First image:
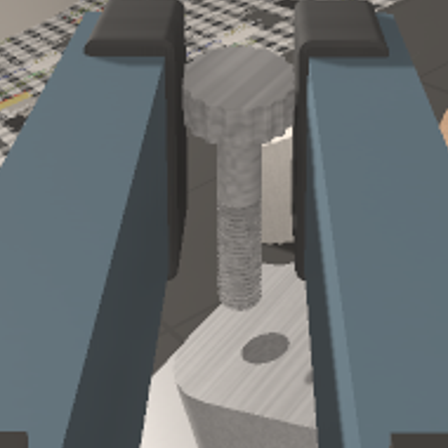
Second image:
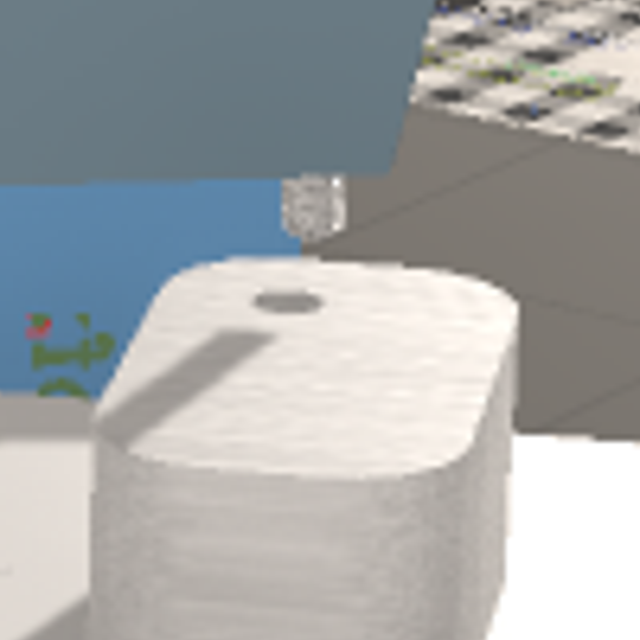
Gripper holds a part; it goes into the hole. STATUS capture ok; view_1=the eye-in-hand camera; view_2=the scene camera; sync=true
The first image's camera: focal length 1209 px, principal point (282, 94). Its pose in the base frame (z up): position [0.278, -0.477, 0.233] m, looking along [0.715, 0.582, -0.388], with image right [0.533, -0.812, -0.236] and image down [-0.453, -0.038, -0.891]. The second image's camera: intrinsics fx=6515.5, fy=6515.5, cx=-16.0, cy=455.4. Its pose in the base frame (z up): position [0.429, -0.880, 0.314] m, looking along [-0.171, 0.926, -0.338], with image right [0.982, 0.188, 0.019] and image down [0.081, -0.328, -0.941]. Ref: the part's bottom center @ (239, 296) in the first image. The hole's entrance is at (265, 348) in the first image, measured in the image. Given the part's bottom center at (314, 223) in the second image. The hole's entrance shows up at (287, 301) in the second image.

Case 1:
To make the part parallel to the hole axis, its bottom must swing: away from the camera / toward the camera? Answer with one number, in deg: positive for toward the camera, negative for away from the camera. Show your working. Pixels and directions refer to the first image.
If it were straight, the part would be seen about 59° from end-on
It's seen about 46° from end-on
Its top leans 59 - 46 = 13° toward the camera, so its bottom points away from the camera
Final answer: +13
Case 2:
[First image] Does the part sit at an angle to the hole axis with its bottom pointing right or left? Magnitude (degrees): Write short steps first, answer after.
Bottom at (239, 296)
30 mm back along its center line: (239, 83)
If it were straight, that would be at (169, 65)
The difference has a component of 59.9 px right
At about 9.57 px/mm, that's 59.9 / 9.57 = 6.3 mm
Its top leans asin(6.3 / 30) = 12° that way, so its bottom points left
Final answer: left, 12°
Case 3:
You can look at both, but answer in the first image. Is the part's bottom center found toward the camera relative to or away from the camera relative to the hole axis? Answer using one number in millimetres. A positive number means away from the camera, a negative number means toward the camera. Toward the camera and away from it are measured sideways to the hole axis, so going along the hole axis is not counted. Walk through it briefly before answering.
The first image: bottom at (239, 296), hole at (265, 348)
The second image: bottom at (314, 223), hole at (287, 301)
Let g be the gap along the axis, d the offset away from the first image's camera, and s the offset to the right in the first image
s ≈ -1.1 mm
In the first image it looks 6.5 mm out along the axis: 0.83 g + 0.56 d = 6.5
In the second image it looks 1.9 mm across the axis (right is positive): 0.81 d + 0.59 s = 1.9
Solving: g = 5.7 mm, d = 3.1 mm
Final answer: +3.1
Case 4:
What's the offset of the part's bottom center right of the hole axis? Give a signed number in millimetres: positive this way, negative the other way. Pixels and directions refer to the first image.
-1.1
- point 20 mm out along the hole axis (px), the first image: (221, 200)
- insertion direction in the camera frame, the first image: [0.24, 0.89, 0.39]
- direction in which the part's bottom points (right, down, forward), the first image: [-0.02, 0.82, 0.57]
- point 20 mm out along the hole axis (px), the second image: (296, 58)
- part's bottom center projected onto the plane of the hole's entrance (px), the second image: (311, 291)
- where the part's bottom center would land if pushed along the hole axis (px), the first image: (251, 336)
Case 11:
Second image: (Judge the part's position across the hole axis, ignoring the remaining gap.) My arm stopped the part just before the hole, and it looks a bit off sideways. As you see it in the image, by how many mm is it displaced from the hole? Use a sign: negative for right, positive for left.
-1.8 mm
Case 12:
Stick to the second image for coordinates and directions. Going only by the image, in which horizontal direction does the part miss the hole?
Rightward
